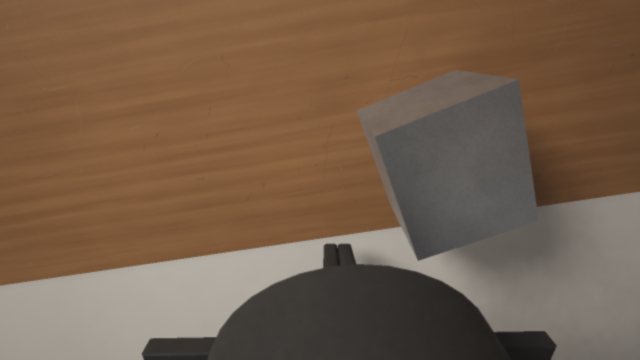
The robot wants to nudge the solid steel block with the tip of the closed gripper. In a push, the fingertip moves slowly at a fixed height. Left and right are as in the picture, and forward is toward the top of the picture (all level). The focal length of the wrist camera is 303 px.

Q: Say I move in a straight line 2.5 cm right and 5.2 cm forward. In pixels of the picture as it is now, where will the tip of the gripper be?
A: [401, 142]

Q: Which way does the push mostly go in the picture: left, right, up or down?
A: up

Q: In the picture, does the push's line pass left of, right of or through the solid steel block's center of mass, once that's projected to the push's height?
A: Left of it

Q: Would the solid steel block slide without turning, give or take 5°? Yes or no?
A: No
